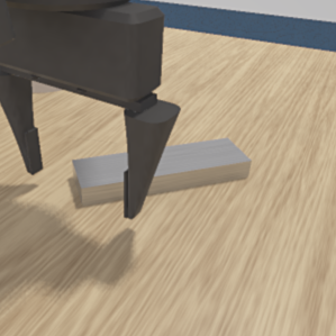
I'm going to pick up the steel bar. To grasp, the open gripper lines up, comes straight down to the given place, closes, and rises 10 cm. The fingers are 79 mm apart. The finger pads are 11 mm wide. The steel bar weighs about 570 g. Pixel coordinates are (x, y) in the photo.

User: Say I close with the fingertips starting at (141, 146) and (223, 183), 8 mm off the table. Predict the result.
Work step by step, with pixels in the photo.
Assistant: Way in: clear.
The fingers overlap it by 7 mm from their tips.
Width at the pads: 49 mm
Once gripped, the pads press on it about 25° from head-on.
Weight: about 570 g
Center of mass: (161, 168), 17 mm horizontally from the middle of where it's gripped
That's more twist than the pads can resist.
Answer: It swings in the fingers, since they grip too far from its center of mass.
